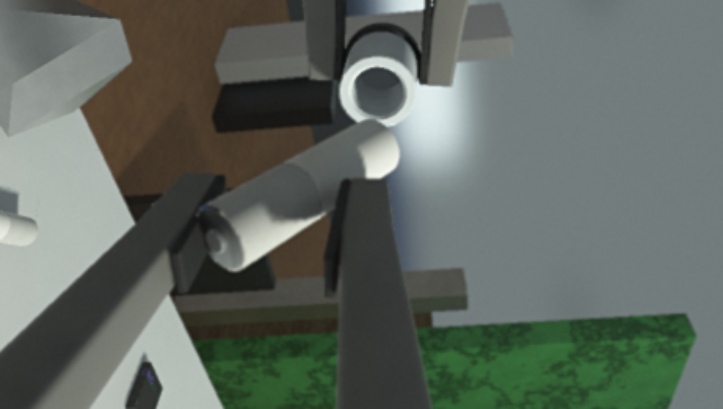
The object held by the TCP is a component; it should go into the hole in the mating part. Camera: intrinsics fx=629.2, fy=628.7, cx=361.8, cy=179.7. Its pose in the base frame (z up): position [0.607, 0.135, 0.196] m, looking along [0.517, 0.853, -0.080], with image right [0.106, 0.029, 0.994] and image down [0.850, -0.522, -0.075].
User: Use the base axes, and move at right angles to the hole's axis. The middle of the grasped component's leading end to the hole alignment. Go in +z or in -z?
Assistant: -z

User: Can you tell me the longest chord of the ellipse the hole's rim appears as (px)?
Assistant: 53 px

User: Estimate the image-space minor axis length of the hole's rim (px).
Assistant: 49 px

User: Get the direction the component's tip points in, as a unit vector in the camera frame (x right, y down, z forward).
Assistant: [0.62, -0.40, 0.68]

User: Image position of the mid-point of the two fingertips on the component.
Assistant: (284,193)

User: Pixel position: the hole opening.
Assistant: (377,93)

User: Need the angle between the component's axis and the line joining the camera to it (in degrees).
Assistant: 45 deg

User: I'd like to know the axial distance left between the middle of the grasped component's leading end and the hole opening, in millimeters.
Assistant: 32 mm

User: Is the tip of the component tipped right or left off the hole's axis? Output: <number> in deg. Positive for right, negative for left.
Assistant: 34

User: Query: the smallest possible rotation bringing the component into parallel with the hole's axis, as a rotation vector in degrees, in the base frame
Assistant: [-34, 1, 3]

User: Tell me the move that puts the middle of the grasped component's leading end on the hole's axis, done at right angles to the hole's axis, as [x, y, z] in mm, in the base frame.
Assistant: [-1.1, 0.1, -1.4]

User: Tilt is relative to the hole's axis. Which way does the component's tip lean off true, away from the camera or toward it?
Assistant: Toward

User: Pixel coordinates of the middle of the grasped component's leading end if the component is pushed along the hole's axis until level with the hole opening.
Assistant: (382,96)

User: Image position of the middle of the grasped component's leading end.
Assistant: (376,145)
